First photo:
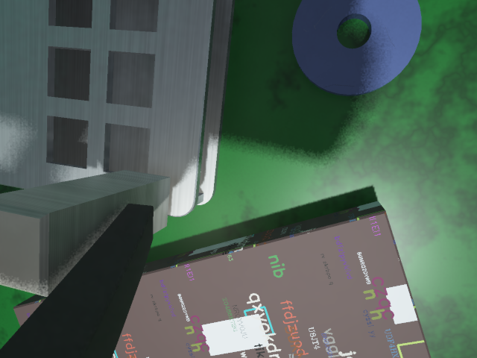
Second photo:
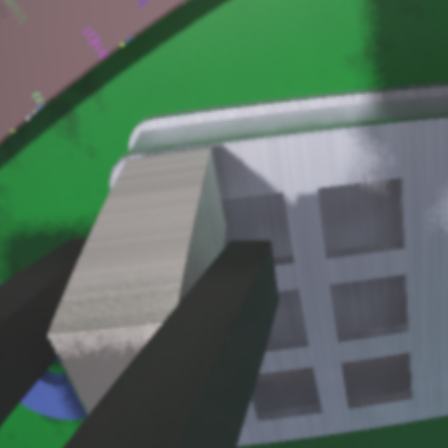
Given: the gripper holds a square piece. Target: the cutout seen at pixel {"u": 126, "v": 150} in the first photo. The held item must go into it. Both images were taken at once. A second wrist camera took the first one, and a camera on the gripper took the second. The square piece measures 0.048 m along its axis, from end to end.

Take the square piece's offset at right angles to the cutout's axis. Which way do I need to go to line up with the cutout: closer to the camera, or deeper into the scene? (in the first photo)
Deeper into the scene.
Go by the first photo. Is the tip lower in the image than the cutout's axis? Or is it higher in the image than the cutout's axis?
lower
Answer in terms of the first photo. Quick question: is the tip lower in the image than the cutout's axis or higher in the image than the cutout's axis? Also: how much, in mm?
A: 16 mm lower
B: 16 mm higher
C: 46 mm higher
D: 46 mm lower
A
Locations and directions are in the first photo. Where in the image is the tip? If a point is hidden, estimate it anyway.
[147, 197]
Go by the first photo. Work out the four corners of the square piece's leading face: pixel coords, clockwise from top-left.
[129, 173], [168, 179], [165, 221], [127, 214]
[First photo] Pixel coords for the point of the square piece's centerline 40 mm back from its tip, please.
[43, 235]
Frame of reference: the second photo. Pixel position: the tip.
[177, 190]
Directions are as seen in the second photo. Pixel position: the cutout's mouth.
[248, 234]
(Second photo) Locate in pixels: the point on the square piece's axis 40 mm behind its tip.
[138, 340]
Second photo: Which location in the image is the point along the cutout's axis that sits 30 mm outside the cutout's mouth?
[243, 336]
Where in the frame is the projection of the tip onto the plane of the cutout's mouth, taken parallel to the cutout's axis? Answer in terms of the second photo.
[180, 180]
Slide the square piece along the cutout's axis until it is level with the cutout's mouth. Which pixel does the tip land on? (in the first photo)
[153, 195]
